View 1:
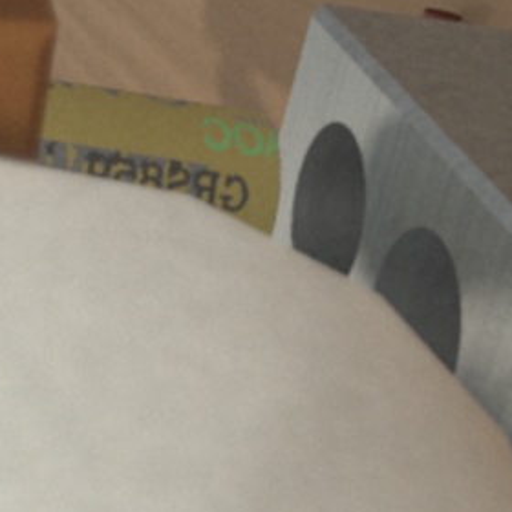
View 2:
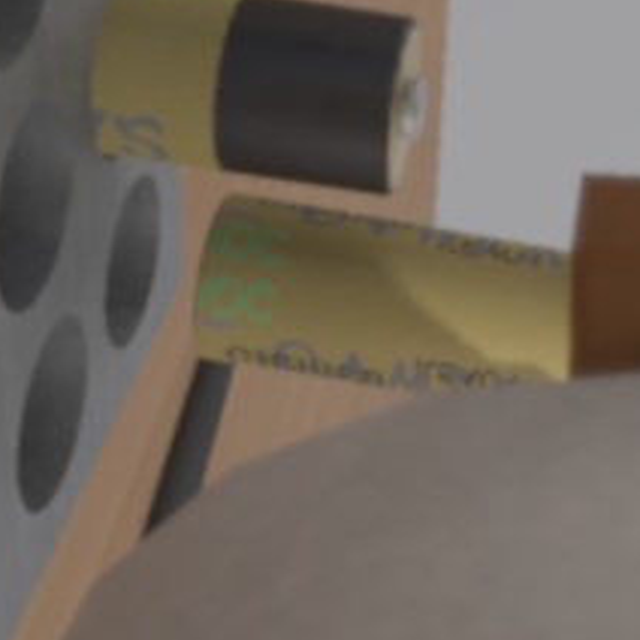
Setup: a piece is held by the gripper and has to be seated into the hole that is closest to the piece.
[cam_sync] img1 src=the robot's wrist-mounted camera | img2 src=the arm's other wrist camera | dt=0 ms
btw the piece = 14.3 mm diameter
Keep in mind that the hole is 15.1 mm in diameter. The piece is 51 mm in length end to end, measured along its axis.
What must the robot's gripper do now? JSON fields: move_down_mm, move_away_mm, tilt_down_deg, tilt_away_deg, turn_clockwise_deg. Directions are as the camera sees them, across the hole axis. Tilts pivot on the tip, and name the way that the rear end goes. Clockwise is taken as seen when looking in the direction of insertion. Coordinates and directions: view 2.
{"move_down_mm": 0.0, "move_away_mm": -0.3, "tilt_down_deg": -1, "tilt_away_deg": -1, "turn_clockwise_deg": 0}
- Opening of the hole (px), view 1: [326, 211]
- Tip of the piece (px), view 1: [248, 198]
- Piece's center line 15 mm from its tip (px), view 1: [73, 171]
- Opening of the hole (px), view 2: [133, 261]
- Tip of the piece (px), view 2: [214, 273]
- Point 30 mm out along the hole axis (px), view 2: [487, 313]
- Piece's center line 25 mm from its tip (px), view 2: [506, 324]
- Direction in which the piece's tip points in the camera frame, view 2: [-0.98, -0.17, -0.08]
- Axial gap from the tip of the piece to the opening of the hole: 7 mm
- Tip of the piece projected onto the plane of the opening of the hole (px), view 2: [134, 261]
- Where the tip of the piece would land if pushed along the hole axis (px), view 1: [326, 208]
